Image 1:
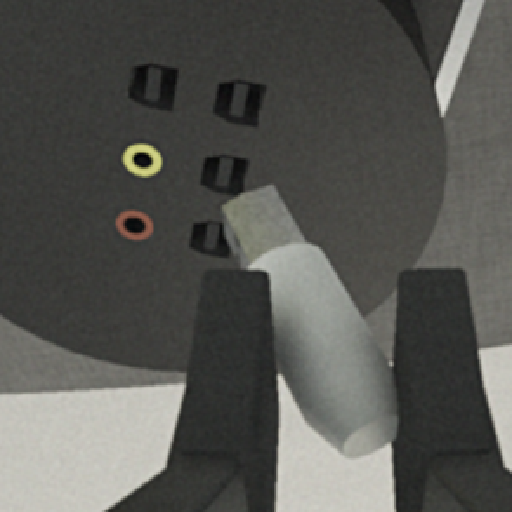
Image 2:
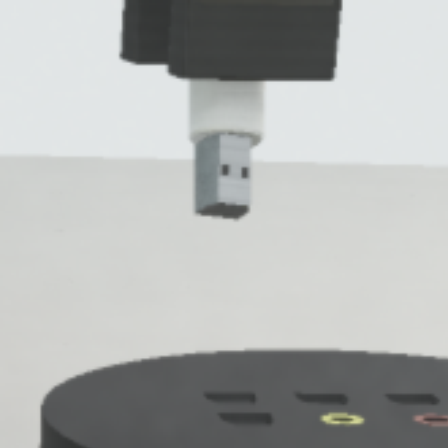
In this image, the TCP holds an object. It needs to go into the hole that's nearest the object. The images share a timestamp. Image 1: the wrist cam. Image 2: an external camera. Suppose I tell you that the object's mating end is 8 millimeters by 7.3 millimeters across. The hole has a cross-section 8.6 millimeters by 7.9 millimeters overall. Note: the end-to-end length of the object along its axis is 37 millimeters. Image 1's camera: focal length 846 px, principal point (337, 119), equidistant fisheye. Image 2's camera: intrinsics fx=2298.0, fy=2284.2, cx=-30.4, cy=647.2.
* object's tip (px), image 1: (247, 211)
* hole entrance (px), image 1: (238, 102)
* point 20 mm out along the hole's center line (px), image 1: (229, 175)
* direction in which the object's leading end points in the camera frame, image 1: [-0.43, -0.60, 0.68]
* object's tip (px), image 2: (225, 211)
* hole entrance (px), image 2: (231, 398)
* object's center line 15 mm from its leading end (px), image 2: (226, 122)
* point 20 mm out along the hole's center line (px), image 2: (239, 278)
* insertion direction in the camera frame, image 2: [-0.02, 0.94, 0.33]
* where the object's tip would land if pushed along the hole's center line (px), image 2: (214, 394)
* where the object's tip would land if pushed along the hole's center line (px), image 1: (258, 93)
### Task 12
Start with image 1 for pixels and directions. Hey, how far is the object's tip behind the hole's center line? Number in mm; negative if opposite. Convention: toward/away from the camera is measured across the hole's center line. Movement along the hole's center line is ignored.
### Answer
-2.2
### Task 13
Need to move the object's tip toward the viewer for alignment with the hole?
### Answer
no
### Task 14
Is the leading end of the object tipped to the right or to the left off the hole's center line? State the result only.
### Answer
left
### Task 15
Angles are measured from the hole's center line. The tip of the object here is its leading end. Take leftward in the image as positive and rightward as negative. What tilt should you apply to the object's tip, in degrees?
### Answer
-24.6°
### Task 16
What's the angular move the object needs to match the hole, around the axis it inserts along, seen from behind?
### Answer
13.8 degrees clockwise
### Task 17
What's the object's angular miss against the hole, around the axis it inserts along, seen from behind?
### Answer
13.8 degrees counterclockwise
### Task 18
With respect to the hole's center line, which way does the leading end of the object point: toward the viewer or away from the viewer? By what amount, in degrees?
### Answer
4.4° toward
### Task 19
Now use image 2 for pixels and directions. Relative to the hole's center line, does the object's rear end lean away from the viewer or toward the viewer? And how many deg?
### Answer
24.8° away
